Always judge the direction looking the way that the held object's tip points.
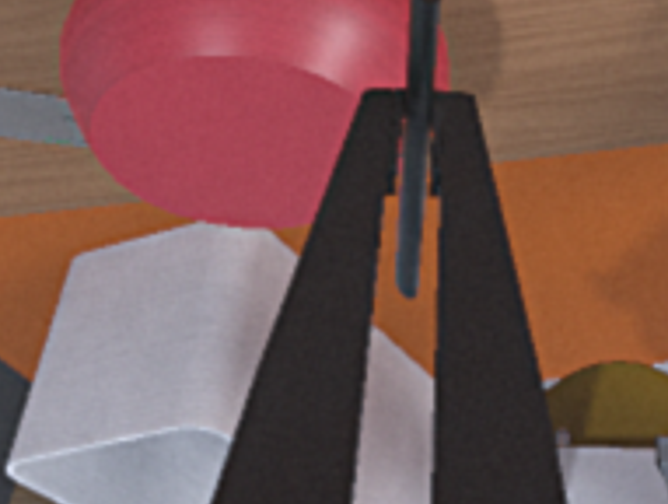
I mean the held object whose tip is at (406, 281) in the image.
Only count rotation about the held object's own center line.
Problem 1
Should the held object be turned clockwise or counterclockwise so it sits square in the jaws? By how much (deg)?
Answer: Clockwise, 19.9°
